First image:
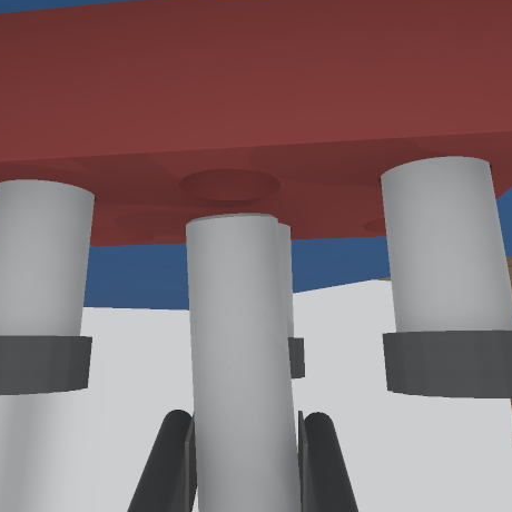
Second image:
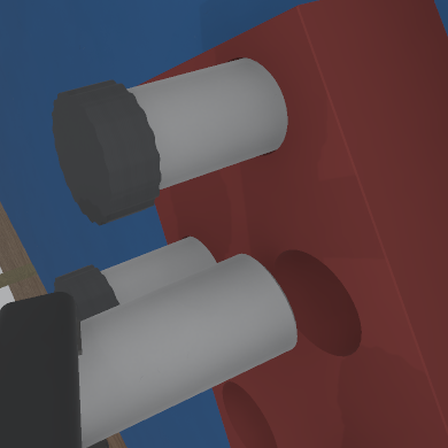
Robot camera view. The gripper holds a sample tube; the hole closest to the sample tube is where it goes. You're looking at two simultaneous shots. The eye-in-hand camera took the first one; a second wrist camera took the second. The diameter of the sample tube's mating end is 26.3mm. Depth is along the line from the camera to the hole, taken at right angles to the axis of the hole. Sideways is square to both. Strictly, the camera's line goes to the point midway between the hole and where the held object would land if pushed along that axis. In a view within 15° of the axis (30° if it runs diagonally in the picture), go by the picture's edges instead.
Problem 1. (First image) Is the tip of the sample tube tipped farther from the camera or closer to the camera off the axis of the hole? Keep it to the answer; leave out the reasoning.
Closer

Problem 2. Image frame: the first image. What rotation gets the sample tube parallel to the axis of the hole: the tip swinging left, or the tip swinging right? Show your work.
Tip at (231, 219)
50 mm back along its center line: (243, 406)
If it were straight, that would be at (230, 412)
The difference has a component of 13.7 px right
At about 3.87 px/mm, that's 13.7 / 3.87 = 3.5 mm
Its back end leans asin(3.5 / 50) = 4° that way, so its tip points left
Answer: Right

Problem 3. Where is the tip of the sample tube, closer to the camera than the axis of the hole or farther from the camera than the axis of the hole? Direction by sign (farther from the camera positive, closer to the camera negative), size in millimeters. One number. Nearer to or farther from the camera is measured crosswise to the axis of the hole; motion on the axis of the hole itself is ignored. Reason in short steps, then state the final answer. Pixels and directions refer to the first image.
The first image: tip at (231, 219), hole at (230, 186)
The second image: tip at (265, 298), hole at (313, 301)
Let g be the gap along the axis, d the offset away from the first image's camera, and s the offset to the right in the first image
s ≈ 0.5 mm
In the first image it looks 9.5 mm out along the axis: 0.95 g + 0.31 d = 9.5
In the second image it looks -5.5 mm across the axis (down is positive): -0.59 d + 0.81 s = -5.5
Solving: g = 6.7 mm, d = 10.0 mm
Answer: 10.0

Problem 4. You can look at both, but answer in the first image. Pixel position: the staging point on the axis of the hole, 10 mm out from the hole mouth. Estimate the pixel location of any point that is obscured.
(229, 222)

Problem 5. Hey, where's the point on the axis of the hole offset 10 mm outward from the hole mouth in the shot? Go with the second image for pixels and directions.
(283, 315)

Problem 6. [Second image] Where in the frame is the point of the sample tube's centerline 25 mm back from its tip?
(185, 334)

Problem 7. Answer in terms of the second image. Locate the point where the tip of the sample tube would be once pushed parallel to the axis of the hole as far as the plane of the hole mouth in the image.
(284, 290)

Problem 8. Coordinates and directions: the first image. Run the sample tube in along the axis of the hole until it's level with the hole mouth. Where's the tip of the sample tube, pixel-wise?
(231, 197)

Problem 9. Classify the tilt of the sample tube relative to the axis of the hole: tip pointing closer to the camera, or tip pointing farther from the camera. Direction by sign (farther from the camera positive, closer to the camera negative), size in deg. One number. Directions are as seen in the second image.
-8

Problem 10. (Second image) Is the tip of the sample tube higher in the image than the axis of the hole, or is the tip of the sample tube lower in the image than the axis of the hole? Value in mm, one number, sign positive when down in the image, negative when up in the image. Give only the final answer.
-5.4

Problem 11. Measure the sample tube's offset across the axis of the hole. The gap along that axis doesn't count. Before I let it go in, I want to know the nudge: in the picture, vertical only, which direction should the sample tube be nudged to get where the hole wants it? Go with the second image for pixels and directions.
Down
